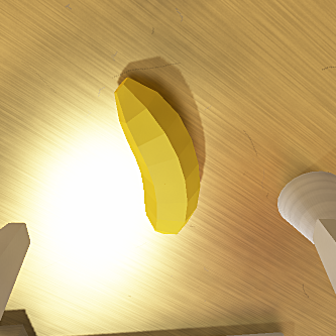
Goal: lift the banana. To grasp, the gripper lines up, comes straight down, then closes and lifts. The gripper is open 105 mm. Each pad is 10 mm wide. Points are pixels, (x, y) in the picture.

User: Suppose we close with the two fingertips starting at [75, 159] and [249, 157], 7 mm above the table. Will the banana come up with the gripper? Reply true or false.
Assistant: true
